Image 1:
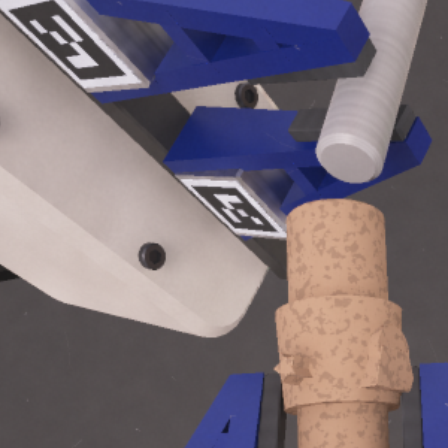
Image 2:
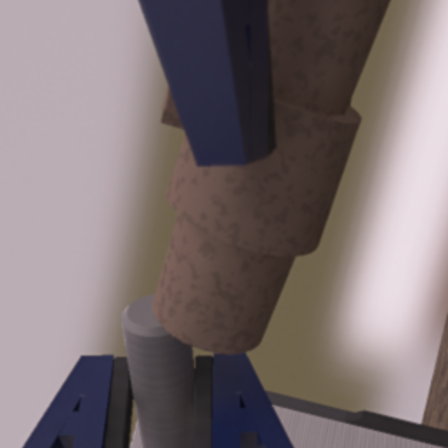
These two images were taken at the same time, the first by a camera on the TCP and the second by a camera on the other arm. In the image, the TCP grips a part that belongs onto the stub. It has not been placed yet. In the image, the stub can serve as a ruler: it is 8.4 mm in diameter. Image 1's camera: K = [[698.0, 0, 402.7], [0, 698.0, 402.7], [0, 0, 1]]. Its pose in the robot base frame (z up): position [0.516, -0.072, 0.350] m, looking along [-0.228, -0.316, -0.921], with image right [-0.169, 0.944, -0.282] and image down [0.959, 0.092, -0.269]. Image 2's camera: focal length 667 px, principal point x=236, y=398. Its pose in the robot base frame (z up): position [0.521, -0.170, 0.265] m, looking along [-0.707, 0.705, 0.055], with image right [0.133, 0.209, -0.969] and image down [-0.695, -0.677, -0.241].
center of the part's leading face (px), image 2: x=207, y=321
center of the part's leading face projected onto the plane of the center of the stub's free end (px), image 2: x=208, y=337
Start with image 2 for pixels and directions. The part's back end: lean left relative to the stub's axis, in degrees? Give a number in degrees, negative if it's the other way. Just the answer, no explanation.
-20
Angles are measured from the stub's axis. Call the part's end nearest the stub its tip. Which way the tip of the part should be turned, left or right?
It should be turned to the right.
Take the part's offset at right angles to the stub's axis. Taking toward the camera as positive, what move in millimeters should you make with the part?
-6.1 mm
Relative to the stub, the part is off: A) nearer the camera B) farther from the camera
A
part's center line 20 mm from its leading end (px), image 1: x=341, y=368
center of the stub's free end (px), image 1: x=347, y=163
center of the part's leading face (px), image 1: x=335, y=218
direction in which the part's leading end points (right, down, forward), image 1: [-0.05, -0.99, 0.14]
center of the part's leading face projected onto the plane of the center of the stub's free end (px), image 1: x=339, y=205
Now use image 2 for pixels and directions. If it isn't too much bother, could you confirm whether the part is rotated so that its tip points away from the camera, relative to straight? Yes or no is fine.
No
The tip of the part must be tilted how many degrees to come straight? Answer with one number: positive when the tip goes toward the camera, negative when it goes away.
-4°
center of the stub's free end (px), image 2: x=155, y=310
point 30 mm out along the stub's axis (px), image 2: x=122, y=35
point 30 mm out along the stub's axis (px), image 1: x=283, y=385
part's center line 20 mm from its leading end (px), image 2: x=267, y=147
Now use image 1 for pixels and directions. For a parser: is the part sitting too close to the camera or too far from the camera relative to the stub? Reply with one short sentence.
It is too far from the camera.
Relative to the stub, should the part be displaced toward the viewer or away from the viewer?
Toward the viewer
